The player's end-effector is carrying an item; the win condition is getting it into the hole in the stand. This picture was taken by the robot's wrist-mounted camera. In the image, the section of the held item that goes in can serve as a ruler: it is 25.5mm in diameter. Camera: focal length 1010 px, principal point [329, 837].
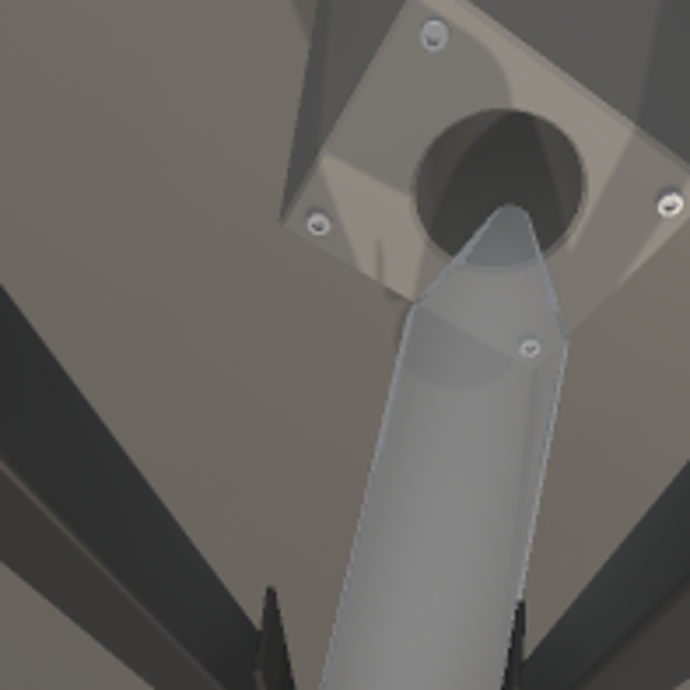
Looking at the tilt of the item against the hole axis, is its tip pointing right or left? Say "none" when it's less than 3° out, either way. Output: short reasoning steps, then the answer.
Tip at [510, 222]
50 mm back along its center line: [453, 493]
If it were straight, that would be at [493, 474]
The difference has a component of 38.9 px left
At about 6.86 px/mm, that's 38.9 / 6.86 = 5.7 mm
Its rear end leans asin(5.7 / 50) = 7° that way, so its tip points right
Final answer: Right
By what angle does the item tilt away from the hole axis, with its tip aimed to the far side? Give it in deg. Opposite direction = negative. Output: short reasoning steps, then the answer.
If it were straight, the item would be seen about 38° from end-on
It's seen about 44° from end-on
Its rear end leans 44 - 38 = 6° to the far side, so its tip points to the near side
Final answer: -6
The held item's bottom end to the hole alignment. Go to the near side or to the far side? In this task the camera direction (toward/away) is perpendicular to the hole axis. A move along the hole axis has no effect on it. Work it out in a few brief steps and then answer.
Tip at [510, 222], hole at [497, 198]
Gap along the axis ≈ 9.9 mm
Pushed straight in, it lands at [513, 178]
Its miss has a component of 19.4 px to the near side
Scale that way ≈ 5.73 px/mm
Offset = 19.4 / 5.73 = 3.4 mm
Final answer: Far side
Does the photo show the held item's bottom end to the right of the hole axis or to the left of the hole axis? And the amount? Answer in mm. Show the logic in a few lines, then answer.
Tip at [510, 222], hole at [497, 198]
Gap along the axis ≈ 9.9 mm
Pushed straight in, it lands at [513, 178]
Its miss has a component of 14.7 px right
Scale that way ≈ 6.09 px/mm
Offset = 14.7 / 6.09 = 2.4 mm
Final answer: Right, 2.4 mm
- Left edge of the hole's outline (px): [414, 199]
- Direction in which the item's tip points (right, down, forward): [0.21, -0.95, 0.23]
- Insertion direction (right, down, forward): [0.11, -0.93, 0.34]
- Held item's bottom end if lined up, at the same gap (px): [494, 241]
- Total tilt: 9°
